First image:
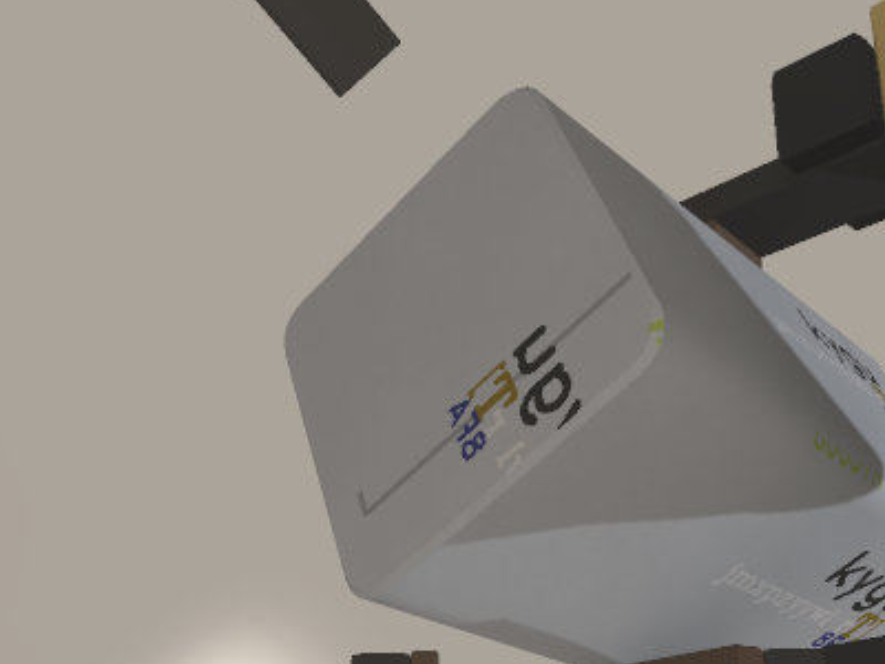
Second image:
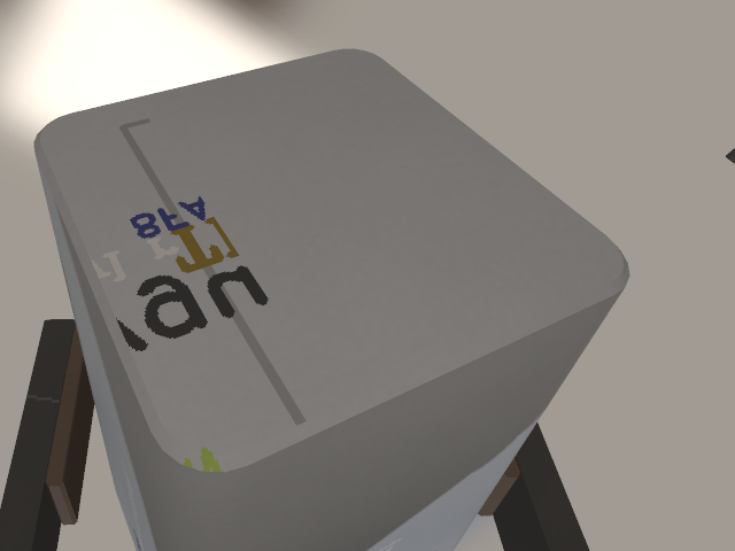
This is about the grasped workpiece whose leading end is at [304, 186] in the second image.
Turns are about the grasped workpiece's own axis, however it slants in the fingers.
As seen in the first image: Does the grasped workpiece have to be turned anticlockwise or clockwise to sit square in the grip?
Clockwise

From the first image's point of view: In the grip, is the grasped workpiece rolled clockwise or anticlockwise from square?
Anticlockwise

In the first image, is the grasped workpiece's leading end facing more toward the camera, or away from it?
Toward

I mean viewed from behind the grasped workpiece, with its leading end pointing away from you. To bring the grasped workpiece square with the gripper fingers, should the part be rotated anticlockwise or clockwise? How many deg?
Anticlockwise, 24°
